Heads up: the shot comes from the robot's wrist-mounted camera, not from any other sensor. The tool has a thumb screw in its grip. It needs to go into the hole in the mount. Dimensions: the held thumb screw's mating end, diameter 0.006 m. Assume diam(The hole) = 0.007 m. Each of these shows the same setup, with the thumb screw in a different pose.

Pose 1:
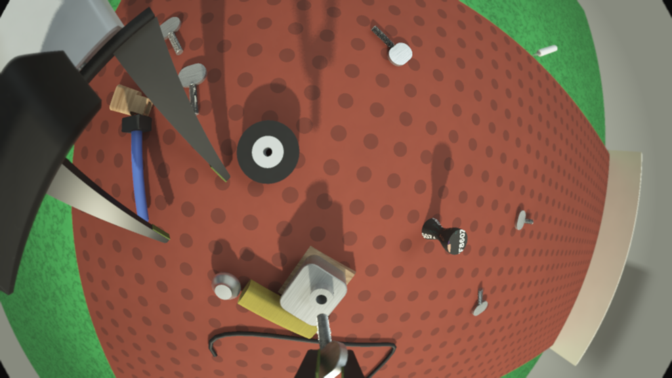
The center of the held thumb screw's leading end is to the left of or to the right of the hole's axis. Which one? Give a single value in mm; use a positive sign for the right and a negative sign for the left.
1.6
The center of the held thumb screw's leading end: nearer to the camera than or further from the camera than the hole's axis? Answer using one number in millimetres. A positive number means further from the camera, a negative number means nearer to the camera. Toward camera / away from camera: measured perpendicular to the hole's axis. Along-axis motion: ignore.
-0.9
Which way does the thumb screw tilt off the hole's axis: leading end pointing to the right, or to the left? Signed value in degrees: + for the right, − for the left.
-9
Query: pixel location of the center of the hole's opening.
(321, 299)

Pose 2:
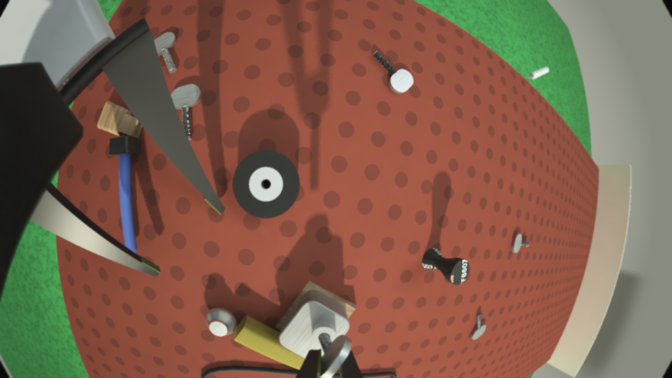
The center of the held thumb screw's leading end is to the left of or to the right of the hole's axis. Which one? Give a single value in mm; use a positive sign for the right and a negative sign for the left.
-0.3
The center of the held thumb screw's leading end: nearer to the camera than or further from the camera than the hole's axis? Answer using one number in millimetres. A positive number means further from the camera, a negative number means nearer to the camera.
-5.6
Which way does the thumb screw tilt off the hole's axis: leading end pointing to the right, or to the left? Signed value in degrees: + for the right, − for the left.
-7
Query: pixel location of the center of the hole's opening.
(324, 337)

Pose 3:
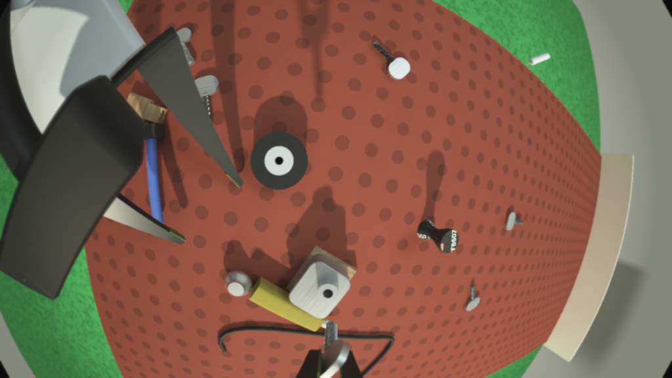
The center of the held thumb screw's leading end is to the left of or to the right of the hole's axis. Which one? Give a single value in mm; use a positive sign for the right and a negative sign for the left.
2.2
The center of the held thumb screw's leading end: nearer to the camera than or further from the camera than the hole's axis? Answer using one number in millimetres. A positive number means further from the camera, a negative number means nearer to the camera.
1.7
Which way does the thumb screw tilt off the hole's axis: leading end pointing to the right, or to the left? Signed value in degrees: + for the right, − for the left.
1
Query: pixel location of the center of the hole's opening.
(327, 293)

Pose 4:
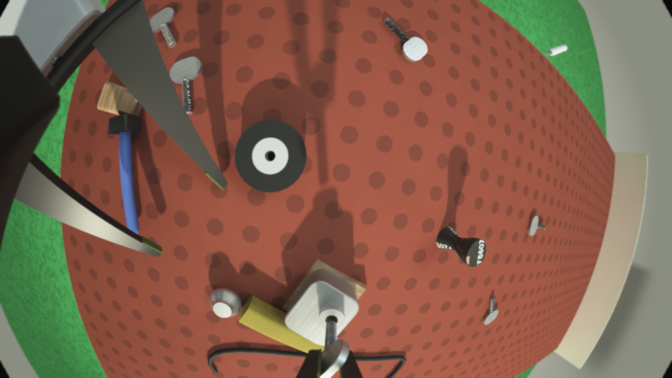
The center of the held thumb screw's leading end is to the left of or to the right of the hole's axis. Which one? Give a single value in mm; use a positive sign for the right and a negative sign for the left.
0.0
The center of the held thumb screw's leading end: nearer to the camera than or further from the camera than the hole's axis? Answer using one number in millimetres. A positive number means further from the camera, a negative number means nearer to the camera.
0.0
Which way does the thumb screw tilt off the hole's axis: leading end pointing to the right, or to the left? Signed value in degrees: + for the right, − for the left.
0
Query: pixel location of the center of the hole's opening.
(331, 320)
